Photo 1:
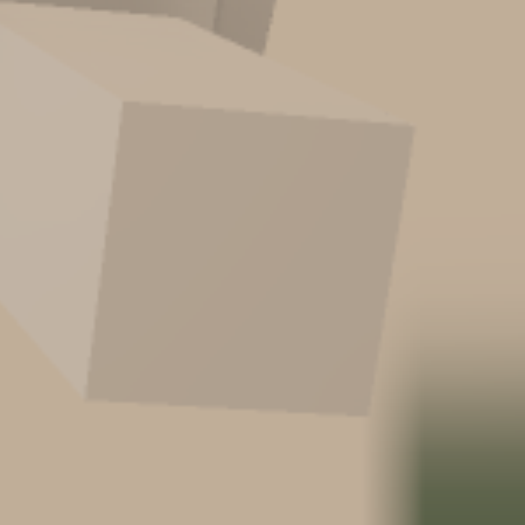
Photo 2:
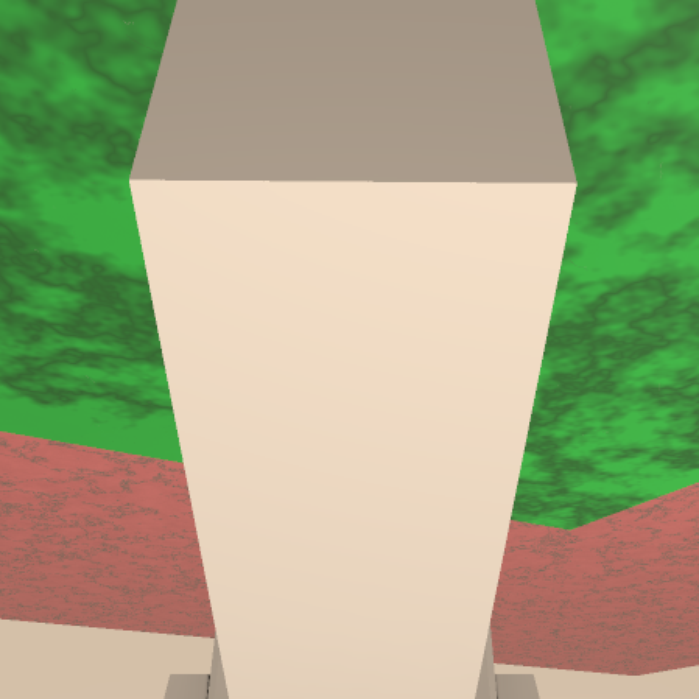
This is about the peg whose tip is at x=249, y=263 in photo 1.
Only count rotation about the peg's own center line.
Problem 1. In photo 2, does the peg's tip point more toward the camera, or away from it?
toward
